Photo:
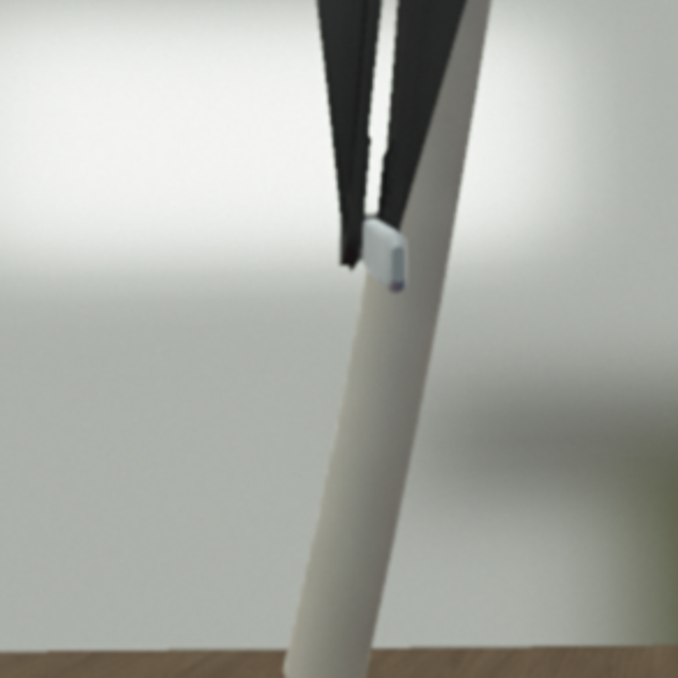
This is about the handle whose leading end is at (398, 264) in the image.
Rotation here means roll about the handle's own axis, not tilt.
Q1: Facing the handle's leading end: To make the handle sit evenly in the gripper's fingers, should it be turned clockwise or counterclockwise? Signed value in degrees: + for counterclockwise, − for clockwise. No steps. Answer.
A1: -7
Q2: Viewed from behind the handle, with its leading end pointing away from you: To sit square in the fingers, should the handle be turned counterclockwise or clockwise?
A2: counterclockwise
